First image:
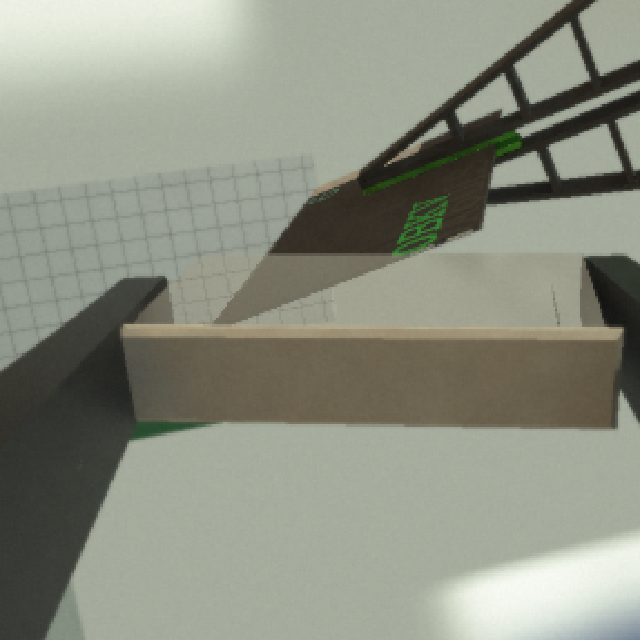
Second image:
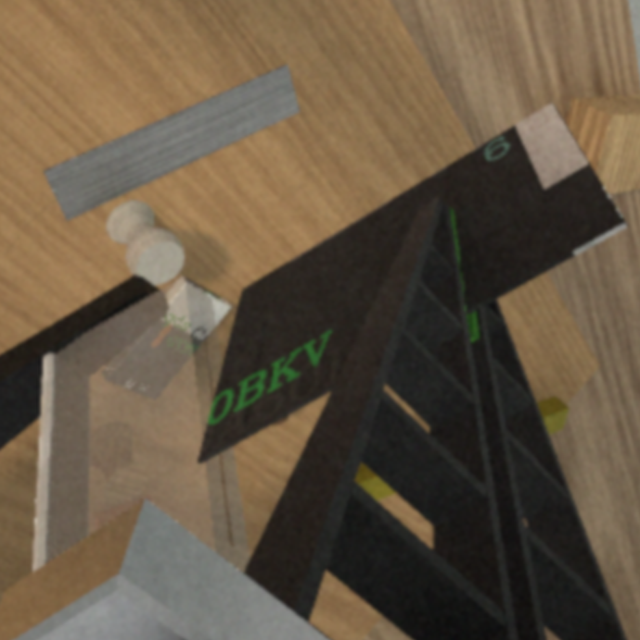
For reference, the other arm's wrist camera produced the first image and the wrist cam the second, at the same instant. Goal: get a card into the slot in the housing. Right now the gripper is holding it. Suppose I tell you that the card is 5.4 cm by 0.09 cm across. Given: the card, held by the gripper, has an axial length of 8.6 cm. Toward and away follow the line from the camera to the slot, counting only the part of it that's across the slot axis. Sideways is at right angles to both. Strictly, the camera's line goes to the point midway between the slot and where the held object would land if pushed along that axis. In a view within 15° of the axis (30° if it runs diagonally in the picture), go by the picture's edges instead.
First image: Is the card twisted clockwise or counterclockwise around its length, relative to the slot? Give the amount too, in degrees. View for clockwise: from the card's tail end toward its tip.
clockwise, 22°

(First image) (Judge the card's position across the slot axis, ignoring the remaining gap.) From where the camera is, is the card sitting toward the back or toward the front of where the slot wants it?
back

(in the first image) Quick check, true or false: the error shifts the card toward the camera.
False

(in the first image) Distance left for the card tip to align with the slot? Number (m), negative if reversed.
-0.0082

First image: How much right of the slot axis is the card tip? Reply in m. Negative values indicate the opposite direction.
-0.0082

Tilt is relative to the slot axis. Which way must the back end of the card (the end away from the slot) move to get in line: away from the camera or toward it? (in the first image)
Away from the camera

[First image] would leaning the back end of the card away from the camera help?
yes
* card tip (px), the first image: (337, 282)
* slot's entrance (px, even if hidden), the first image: (388, 284)
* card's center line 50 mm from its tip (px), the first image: (384, 193)
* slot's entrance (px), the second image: (214, 409)
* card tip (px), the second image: (223, 364)
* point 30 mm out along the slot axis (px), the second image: (342, 338)
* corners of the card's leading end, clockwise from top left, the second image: (240, 292), (242, 295), (201, 459), (197, 455)
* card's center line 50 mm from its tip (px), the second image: (424, 247)
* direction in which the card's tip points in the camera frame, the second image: [-0.84, 0.52, 0.19]
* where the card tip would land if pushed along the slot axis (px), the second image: (211, 371)
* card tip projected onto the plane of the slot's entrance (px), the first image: (334, 288)
